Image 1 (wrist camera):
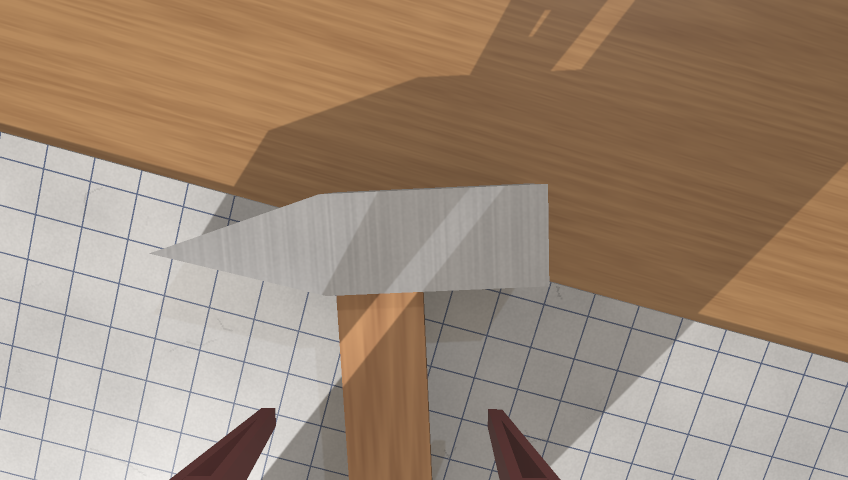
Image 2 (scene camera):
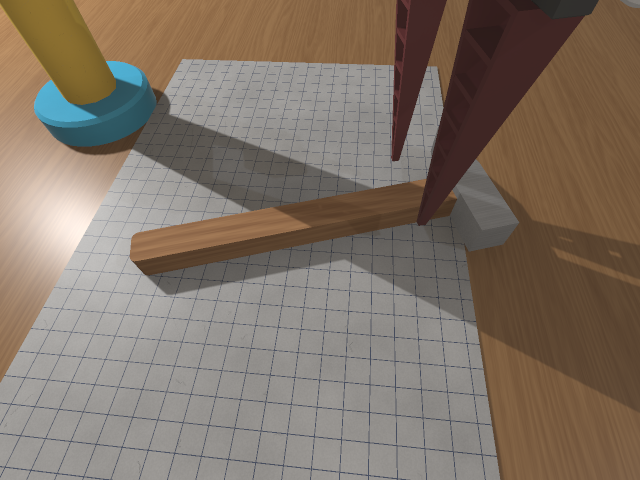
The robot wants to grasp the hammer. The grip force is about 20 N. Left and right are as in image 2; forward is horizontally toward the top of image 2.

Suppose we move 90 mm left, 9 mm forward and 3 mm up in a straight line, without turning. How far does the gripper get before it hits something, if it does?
All the way
